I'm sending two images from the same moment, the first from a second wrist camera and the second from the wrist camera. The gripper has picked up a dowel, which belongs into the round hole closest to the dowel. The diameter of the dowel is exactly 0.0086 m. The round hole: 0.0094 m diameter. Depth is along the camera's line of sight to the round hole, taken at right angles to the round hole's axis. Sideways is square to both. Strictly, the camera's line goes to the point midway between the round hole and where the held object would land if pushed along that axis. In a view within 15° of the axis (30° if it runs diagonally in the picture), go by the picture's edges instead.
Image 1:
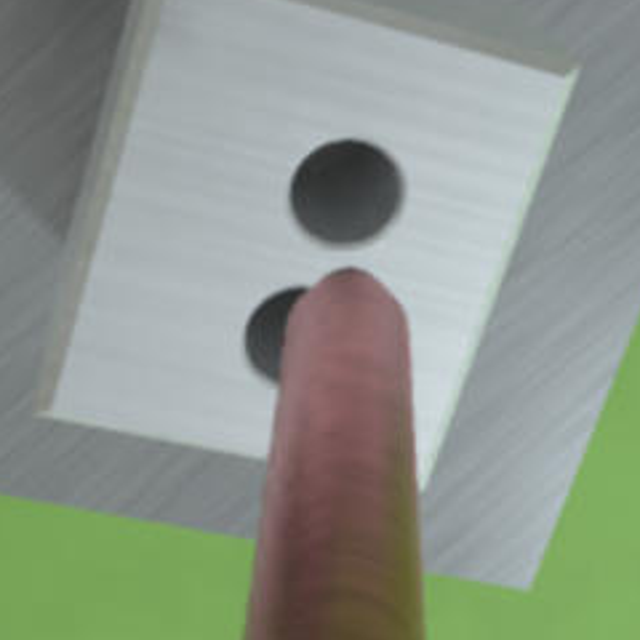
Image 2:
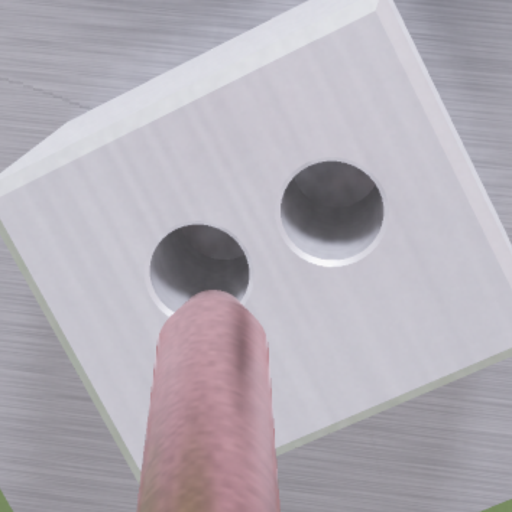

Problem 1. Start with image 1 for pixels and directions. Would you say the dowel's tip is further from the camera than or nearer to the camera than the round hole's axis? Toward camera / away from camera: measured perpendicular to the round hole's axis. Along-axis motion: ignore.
further
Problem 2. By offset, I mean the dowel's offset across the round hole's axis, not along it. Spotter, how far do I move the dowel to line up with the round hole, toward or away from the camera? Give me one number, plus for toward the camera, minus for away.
+2 mm
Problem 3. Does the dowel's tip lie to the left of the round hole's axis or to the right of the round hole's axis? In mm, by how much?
2 mm left
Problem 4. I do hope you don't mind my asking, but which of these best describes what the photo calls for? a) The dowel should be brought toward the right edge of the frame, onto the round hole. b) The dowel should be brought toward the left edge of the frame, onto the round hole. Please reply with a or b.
a
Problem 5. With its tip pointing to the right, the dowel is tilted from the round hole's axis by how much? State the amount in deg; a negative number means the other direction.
8
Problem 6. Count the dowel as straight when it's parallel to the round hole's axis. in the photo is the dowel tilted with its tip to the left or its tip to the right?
right
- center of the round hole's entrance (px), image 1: (346,194)
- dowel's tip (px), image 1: (349,301)
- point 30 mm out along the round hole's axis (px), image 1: (407,366)
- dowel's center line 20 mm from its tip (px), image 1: (343,450)
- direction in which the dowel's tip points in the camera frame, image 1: [0.00, -0.32, 0.95]
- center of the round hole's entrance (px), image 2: (198,274)
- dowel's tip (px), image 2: (213,320)
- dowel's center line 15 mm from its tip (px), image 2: (210,416)
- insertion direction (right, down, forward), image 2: [0.11, -0.22, 0.97]
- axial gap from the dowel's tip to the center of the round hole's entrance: 15 mm
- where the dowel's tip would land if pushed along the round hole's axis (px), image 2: (231,267)
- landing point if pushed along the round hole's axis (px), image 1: (327,226)
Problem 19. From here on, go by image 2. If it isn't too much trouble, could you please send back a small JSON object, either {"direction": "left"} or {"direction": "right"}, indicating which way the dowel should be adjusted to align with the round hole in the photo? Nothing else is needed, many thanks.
{"direction": "left"}
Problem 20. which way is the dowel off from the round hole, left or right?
right
